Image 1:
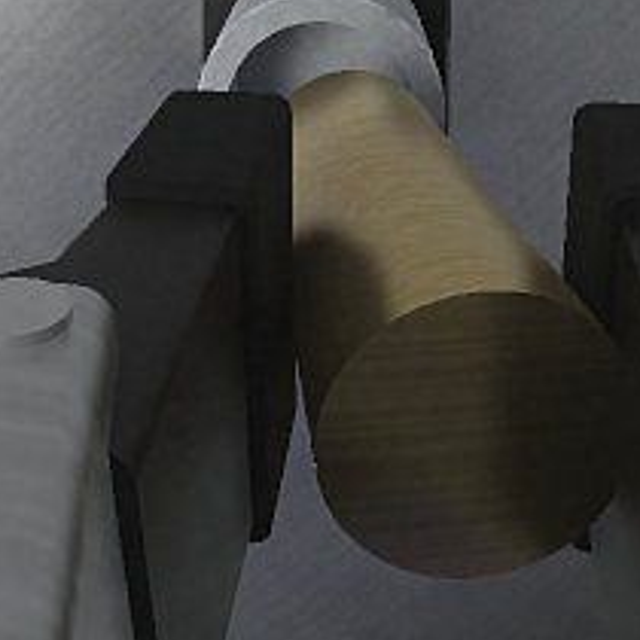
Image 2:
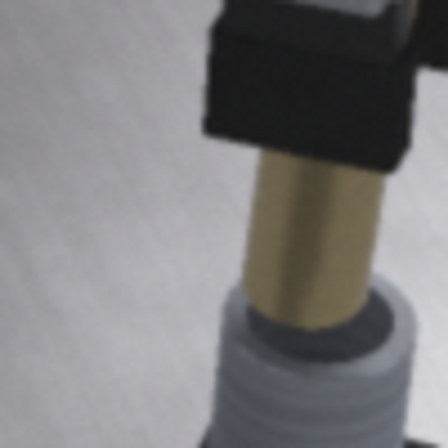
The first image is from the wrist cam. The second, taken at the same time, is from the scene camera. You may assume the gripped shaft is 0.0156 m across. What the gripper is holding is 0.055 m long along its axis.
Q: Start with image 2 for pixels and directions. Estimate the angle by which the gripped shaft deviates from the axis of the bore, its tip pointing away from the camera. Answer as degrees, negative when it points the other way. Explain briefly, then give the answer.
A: If it were straight, the gripped shaft would be seen about 52° from end-on
It's seen about 46° from end-on
Its rear end leans 52 - 46 = 6° toward the camera, so its tip points away from the camera
Answer: 6

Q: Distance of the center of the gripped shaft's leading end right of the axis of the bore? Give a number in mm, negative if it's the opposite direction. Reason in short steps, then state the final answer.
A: Tip at x=304, y=282, bore at x=320, y=316
Gap along the axis ≈ 6.8 mm
Pushed straight in, it lands at x=299, y=326
Its miss has a component of 19.5 px left
Scale that way ≈ 8.18 px/mm
Offset = 19.5 / 8.18 = 2.4 mm
Answer: -2.4
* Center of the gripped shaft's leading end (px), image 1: x=350, y=154
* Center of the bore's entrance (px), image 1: x=320, y=115
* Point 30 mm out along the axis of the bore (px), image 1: x=314, y=227
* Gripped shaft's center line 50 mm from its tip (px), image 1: x=461, y=399
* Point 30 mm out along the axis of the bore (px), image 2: x=343, y=118
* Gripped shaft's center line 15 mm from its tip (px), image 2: x=318, y=192
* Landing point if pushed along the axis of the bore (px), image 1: x=350, y=133

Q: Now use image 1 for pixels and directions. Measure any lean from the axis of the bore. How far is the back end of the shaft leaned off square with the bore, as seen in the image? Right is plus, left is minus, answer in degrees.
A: 6°

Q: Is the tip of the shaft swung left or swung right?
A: It's swung left.

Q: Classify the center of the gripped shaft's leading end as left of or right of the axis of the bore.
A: Right

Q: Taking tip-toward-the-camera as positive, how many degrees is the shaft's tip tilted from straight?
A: -3 degrees

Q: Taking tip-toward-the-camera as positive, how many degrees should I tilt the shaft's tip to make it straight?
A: 3 degrees
